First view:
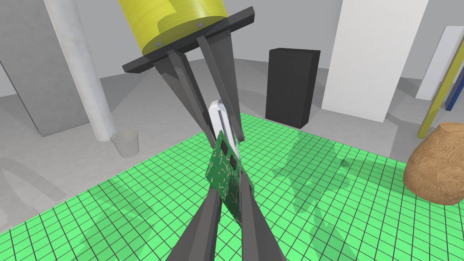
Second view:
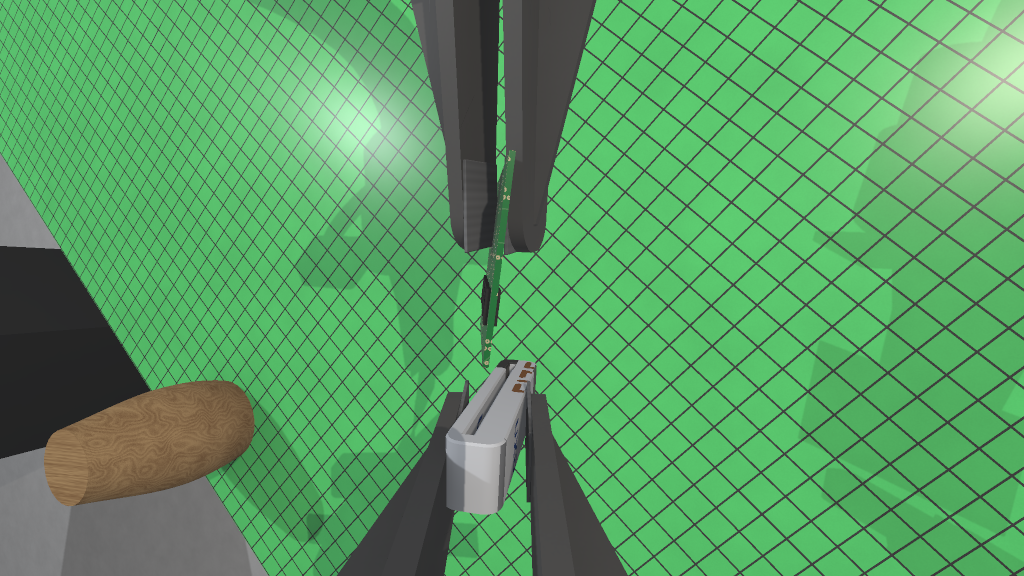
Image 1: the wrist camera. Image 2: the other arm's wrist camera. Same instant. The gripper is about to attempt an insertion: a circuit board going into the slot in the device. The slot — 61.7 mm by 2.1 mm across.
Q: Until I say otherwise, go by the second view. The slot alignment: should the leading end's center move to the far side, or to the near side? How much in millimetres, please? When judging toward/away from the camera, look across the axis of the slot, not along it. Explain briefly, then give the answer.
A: The second view: leading end at (483, 341), slot at (495, 390)
The first view: leading end at (238, 160), slot at (228, 144)
Let g be the gap along the axis, d the offset away from the second view's camera, and s the offset to the right in the second view
s ≈ -4.5 mm
In the second view it looks 15.0 mm out along the axis: 0.94 g + 0.33 d + 0.01 s = 15.0
In the first view it looks 12.4 mm out along the axis: 0.48 g + 0.76 d + 0.44 s = 12.4
Solving: g = 12.0 mm, d = 11.3 mm
Answer: Near side, 11.3 mm
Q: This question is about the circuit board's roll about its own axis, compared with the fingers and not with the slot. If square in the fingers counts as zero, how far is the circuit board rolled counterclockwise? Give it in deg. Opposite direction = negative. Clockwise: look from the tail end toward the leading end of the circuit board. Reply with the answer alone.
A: 26
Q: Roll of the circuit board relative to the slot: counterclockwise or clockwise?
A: Counterclockwise
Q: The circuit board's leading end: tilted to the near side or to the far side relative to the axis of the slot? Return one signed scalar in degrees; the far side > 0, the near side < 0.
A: -1
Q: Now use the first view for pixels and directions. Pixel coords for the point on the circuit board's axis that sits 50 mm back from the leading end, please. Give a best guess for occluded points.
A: (232, 208)
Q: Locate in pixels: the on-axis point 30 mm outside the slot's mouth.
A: (226, 163)
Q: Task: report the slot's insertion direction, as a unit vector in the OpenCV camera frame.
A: [0.03, -0.41, 0.91]
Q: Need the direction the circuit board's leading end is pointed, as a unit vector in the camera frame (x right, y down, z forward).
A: [0.10, -0.45, 0.89]
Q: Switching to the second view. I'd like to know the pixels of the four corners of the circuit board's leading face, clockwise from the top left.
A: (480, 324), (484, 324), (488, 367), (482, 366)
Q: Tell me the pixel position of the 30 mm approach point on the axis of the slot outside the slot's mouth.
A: (500, 289)
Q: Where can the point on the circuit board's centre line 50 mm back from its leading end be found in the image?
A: (503, 183)
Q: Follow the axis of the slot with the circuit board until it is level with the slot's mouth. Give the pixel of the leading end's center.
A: (481, 377)
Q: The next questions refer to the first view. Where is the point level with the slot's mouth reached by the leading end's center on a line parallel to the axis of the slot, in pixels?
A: (238, 152)
